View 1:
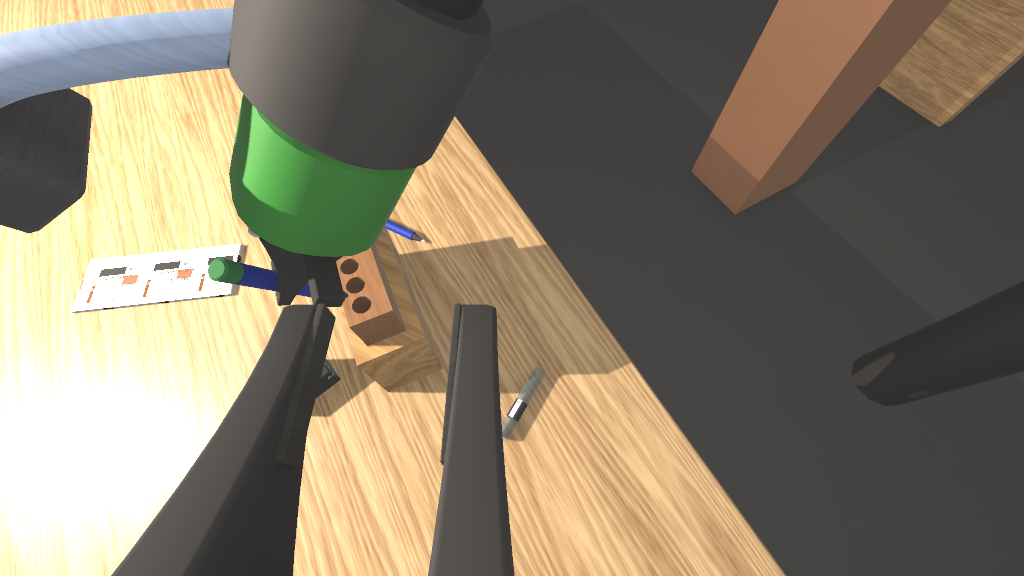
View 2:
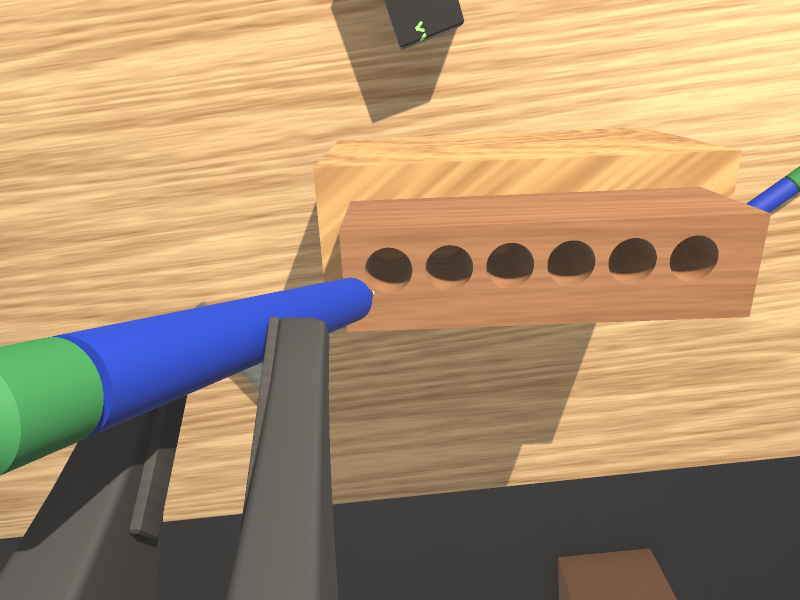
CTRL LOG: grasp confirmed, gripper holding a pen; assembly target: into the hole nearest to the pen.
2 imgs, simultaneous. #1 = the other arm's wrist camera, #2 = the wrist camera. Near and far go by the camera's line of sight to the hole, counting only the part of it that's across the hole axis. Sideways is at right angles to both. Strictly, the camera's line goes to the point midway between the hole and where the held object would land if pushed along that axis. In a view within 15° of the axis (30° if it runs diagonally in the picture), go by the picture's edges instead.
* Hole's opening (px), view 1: [361, 304]
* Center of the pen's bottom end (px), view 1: [349, 296]
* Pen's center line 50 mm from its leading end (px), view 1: [293, 285]
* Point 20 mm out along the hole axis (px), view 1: [350, 290]
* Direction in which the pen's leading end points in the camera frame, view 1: [0.15, 0.12, 0.98]
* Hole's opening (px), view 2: [388, 270]
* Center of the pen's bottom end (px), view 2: [372, 293]
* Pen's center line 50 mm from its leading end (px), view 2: [267, 325]
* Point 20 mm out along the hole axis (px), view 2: [387, 298]
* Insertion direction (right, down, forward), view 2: [0.00, -0.37, 0.93]
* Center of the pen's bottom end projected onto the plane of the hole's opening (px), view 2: [375, 265]
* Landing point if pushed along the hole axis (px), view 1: [360, 309]

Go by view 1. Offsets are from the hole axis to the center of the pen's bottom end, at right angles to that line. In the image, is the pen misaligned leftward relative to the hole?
Yes

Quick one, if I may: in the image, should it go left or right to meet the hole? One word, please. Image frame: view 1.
right

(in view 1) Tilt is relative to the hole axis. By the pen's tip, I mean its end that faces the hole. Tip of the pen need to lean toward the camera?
Yes

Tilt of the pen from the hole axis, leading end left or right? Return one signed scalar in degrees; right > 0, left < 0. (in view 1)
19

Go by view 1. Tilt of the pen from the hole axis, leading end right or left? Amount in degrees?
Right, 19°

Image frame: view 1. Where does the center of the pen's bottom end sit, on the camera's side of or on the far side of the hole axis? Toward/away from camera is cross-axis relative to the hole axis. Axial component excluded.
Camera's side

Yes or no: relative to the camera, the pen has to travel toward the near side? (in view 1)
No
